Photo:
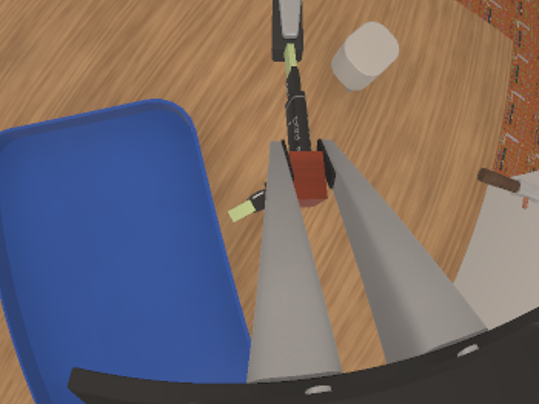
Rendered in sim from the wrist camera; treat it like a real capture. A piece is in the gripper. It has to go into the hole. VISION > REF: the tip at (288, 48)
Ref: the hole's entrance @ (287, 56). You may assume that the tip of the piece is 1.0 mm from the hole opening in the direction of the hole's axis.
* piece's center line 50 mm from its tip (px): (298, 135)
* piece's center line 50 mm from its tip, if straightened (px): (287, 141)
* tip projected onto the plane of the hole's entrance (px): (288, 46)
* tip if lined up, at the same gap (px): (287, 57)
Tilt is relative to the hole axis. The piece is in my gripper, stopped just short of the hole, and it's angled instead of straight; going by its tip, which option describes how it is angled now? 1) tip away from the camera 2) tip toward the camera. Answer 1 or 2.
1
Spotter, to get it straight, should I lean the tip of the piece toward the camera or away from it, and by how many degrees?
Toward the camera, 10.2°
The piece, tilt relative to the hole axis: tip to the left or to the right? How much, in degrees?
left, 5.9 degrees
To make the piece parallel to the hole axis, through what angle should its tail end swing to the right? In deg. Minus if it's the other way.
-5.9
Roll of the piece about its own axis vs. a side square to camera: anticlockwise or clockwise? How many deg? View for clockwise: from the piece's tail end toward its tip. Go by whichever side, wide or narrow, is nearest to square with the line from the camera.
Unclear from this view: somewhere between 29.0 degrees clockwise and 17.0 degrees anticlockwise. I'd look again from closer, or from another side.
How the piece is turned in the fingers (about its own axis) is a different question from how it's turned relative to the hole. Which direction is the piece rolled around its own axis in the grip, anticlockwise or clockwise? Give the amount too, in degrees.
Unclear from this view: somewhere between 43.0 degrees clockwise and 4.0 degrees anticlockwise. A closer look or another angle would help.
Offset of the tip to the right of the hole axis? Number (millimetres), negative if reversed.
0.9
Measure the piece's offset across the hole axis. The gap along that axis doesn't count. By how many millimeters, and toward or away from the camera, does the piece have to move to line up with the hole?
12.5 mm away from the camera.
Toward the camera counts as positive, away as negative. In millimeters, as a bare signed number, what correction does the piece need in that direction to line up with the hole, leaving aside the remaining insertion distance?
-12.5
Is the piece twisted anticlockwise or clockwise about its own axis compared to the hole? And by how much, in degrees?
Unclear from this view: somewhere between 30.0 degrees clockwise and 16.0 degrees anticlockwise. I'd look again from closer, or from another side.
